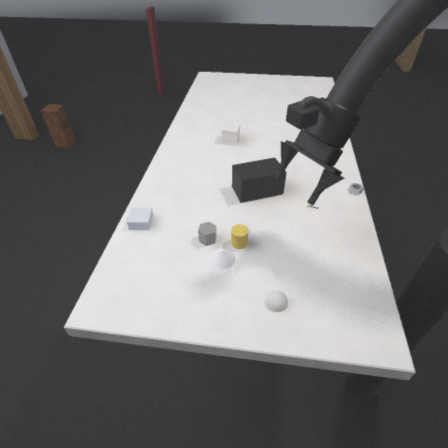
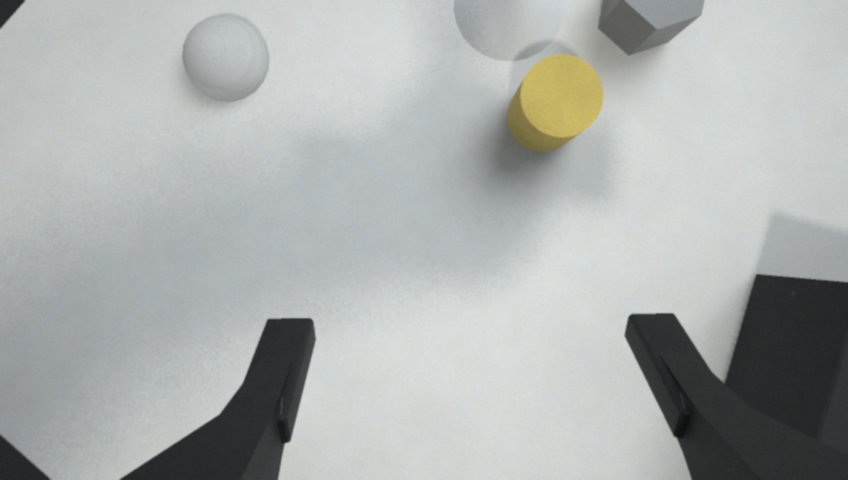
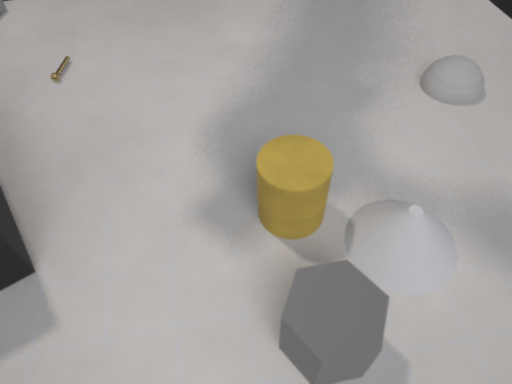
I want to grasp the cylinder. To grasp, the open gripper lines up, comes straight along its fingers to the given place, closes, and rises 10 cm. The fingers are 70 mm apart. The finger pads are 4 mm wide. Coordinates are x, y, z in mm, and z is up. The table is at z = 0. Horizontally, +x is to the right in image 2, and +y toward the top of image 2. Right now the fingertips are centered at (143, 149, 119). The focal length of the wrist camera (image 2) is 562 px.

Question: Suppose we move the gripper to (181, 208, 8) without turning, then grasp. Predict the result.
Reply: A finger catches its edge, and pushes it aside.

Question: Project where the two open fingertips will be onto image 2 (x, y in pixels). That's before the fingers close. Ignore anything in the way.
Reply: (455, 150) and (620, 148)

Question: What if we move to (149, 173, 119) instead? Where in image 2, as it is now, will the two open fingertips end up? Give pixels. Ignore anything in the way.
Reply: (341, 223) and (651, 219)

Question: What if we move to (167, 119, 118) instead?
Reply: (423, 457) and (730, 453)

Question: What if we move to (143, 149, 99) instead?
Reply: (330, 317) and (598, 313)

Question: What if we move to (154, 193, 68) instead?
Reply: (382, 166) and (603, 162)

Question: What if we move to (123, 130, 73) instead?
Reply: (280, 367) and (508, 364)

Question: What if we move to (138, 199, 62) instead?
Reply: (335, 150) and (548, 147)

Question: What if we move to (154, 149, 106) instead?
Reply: (370, 320) and (650, 317)

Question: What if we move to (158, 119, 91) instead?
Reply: (389, 420) and (643, 417)
